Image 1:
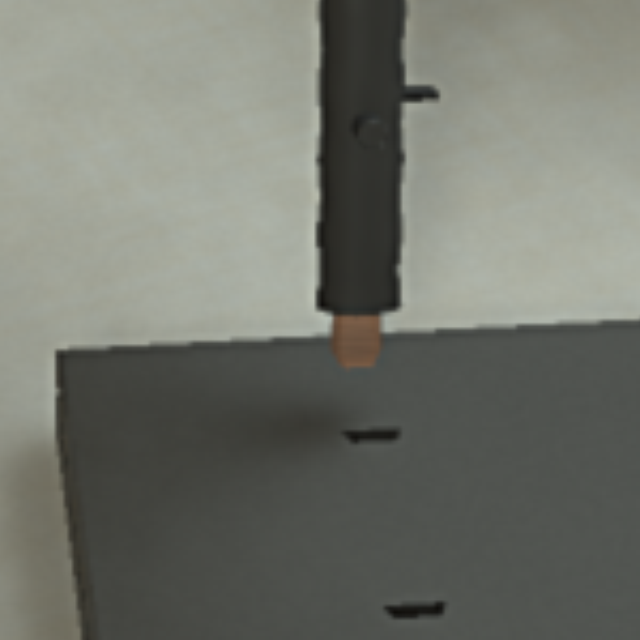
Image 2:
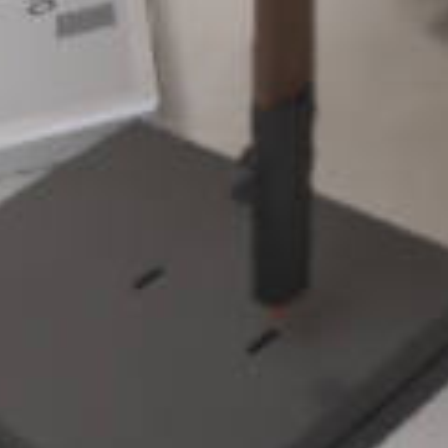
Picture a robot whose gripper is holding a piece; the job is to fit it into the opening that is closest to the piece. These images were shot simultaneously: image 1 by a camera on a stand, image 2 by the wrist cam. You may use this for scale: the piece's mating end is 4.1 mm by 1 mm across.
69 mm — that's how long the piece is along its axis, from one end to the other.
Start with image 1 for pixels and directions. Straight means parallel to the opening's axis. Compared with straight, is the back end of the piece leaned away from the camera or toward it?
Away from the camera
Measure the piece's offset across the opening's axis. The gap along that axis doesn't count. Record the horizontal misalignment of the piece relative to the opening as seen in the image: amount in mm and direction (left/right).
1.6 mm left
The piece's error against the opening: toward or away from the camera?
Away
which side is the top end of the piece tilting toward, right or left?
left
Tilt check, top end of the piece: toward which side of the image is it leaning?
Left
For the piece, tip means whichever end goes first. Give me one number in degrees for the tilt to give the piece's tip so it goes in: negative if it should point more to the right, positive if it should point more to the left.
+3°
